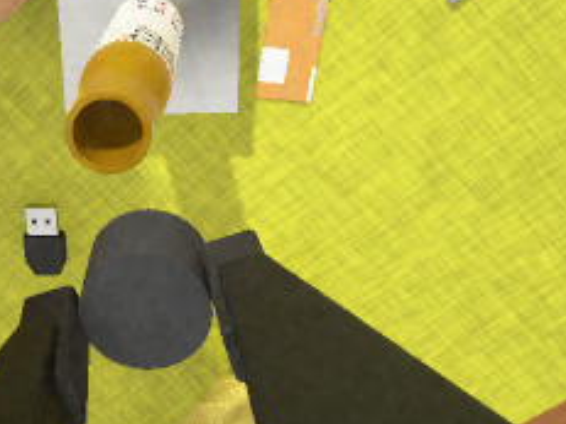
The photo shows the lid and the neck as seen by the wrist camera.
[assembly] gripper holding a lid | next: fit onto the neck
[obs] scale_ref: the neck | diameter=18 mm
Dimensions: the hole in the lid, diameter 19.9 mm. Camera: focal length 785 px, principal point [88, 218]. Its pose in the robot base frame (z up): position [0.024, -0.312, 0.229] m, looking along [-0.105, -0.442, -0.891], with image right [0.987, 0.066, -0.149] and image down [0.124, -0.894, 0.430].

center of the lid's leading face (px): [149, 262]
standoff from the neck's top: 8.0 mm
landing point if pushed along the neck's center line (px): [152, 245]
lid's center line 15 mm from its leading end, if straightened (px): [143, 300]

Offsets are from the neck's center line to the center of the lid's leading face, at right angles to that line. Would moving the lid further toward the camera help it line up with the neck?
Yes

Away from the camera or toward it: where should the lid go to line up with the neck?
Toward it

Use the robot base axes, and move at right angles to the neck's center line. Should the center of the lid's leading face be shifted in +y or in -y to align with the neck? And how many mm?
24.3 mm +y

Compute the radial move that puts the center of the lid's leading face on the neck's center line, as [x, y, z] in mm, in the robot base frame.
[-11.7, 24.3, 0.0]

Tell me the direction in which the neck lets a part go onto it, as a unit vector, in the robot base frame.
[0.00, 0.00, -1.00]

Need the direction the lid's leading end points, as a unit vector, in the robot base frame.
[-0.03, -0.02, -1.00]

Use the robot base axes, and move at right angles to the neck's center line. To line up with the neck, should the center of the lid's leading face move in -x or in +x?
-x

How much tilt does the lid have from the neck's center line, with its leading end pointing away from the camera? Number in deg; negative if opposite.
1
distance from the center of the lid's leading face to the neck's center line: 26.9 mm
